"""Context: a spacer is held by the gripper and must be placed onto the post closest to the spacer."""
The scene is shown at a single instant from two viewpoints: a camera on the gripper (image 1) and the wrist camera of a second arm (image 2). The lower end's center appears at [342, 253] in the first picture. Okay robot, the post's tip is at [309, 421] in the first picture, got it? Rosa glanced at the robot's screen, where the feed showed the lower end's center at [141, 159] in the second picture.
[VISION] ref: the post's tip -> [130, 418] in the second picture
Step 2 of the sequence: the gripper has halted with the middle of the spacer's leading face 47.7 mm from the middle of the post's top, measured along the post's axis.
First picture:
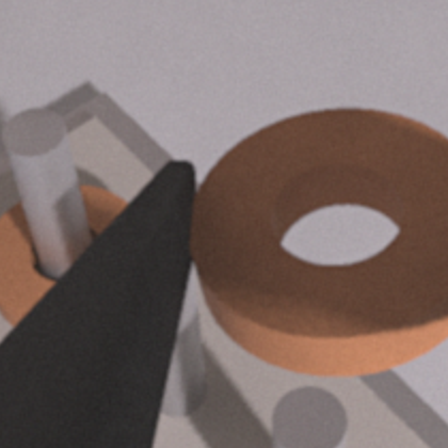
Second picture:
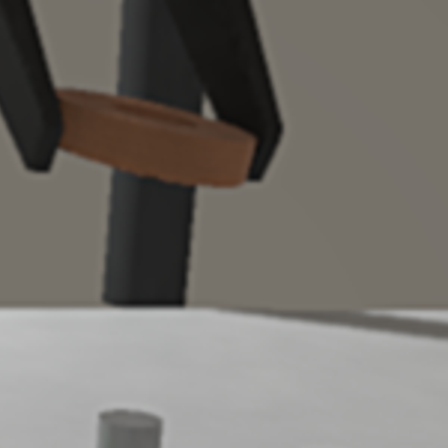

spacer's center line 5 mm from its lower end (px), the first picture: [339, 228]
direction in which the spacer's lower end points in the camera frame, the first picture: [0.11, 0.70, 0.71]
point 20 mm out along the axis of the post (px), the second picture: [140, 312]
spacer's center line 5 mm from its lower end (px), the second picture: [148, 131]
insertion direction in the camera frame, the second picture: [-0.07, 0.96, 0.28]
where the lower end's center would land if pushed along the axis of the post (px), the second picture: [117, 420]
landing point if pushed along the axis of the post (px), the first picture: [328, 415]
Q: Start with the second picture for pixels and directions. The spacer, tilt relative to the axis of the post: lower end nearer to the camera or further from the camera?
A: further
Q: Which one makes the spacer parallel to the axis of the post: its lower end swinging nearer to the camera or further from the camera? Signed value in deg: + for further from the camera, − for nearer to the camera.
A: -2.9
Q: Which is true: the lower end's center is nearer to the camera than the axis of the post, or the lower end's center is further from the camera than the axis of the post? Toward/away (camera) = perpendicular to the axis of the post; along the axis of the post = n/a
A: nearer
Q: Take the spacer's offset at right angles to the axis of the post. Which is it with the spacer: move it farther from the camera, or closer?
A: Move it farther from the camera, 2 mm.
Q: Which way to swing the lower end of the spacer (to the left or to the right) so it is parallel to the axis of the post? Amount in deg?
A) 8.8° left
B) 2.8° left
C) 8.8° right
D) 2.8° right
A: C
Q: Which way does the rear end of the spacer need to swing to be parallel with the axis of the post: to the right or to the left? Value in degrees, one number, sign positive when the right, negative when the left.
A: -8.8
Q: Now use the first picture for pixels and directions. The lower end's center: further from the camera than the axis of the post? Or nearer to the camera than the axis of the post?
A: further
